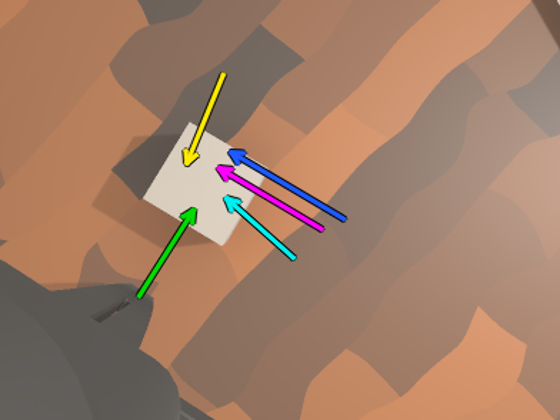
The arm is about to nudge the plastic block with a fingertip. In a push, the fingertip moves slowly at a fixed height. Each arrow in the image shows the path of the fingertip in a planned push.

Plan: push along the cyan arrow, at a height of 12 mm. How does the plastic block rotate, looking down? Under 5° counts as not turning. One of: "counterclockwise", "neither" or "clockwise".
neither
